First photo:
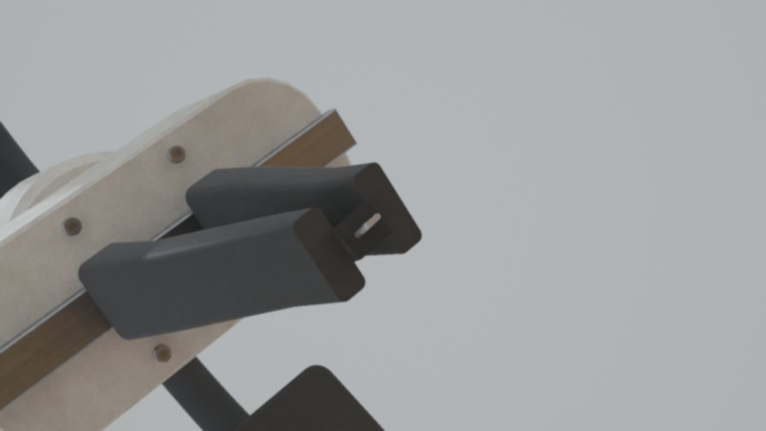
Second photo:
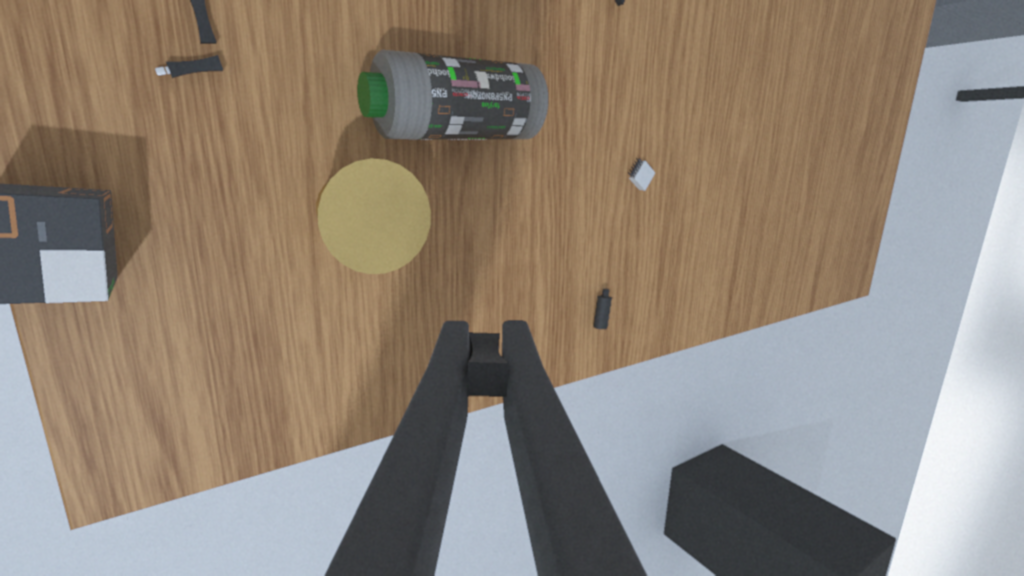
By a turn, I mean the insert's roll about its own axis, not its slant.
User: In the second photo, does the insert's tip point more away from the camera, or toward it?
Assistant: away

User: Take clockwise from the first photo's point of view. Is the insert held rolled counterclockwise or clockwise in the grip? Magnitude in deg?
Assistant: counterclockwise, 3°
